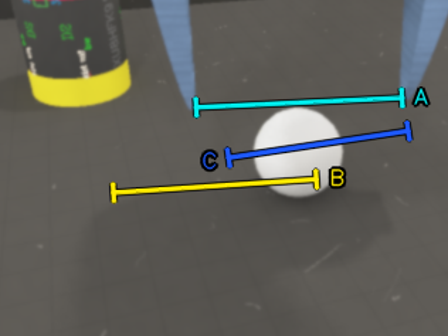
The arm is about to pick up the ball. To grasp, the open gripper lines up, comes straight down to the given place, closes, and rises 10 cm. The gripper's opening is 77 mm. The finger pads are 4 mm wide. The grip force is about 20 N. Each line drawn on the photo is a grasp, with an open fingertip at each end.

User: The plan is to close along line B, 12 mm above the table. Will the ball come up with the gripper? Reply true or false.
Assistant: false
